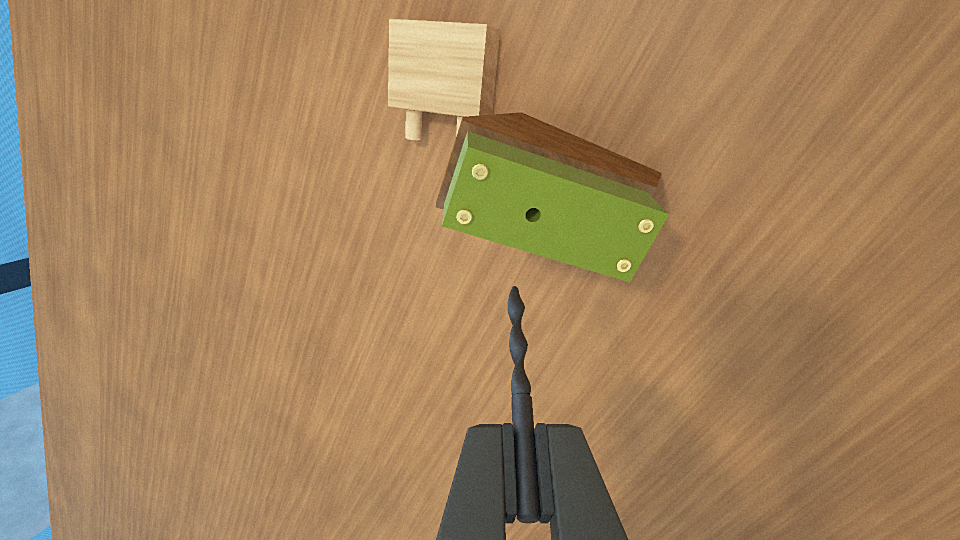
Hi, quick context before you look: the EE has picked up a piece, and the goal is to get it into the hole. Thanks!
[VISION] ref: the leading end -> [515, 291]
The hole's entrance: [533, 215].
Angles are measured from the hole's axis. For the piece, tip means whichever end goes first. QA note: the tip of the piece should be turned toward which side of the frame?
Left

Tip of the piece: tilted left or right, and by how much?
Right by 6.7°

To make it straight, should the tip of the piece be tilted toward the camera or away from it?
The tip should be tilted 16.8° away from the camera.

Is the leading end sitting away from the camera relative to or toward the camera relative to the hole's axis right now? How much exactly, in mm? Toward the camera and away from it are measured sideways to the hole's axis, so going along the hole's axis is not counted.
Away, 5 mm
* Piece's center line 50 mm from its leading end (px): [527, 505]
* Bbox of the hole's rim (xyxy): [525, 207, 540, 222]
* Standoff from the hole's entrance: 31 mm
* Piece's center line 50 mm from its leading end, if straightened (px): [545, 458]
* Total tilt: 18.1°
